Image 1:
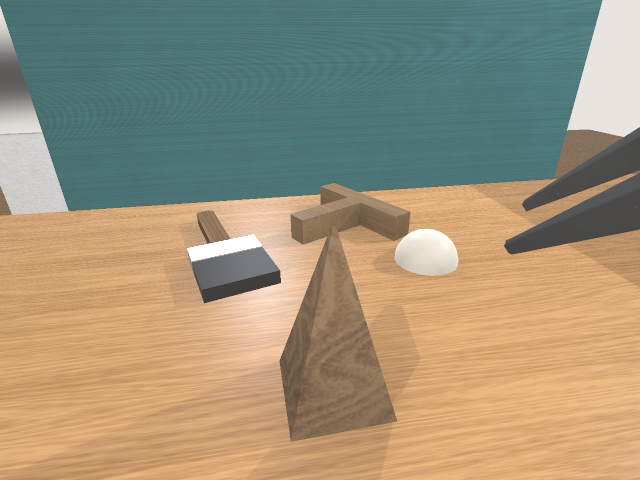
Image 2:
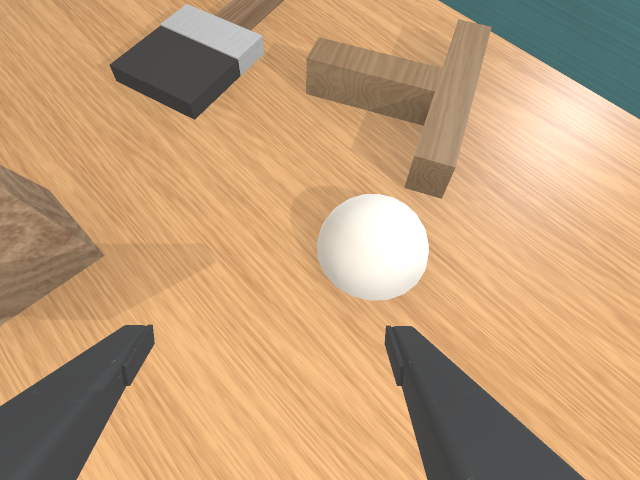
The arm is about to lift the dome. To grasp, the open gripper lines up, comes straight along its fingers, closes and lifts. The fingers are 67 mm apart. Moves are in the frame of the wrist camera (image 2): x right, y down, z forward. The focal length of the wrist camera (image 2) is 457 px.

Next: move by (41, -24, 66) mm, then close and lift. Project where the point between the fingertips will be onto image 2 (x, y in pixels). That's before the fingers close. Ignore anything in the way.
(381, 248)

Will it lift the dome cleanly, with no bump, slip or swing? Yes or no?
No
